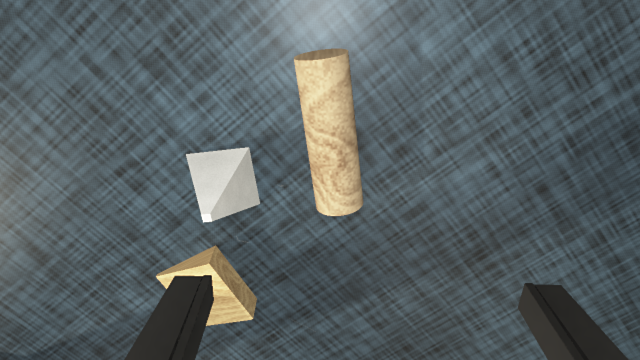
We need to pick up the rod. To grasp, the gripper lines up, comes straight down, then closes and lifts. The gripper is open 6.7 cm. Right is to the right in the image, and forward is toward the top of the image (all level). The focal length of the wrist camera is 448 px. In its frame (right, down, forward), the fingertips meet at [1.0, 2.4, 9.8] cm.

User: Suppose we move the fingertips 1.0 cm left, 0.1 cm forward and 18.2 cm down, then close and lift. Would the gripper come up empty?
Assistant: No

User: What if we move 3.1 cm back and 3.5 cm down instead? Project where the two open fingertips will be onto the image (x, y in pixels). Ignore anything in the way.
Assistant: [247, 294] and [457, 299]

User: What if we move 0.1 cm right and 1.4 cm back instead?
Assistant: [222, 336] and [510, 343]

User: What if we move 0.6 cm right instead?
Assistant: [240, 287] and [547, 294]

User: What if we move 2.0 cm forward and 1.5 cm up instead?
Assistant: [181, 250] and [576, 260]

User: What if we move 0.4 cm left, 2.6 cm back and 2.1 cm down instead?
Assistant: [224, 312] and [458, 318]

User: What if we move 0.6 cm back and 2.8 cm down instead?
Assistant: [237, 238] and [475, 244]
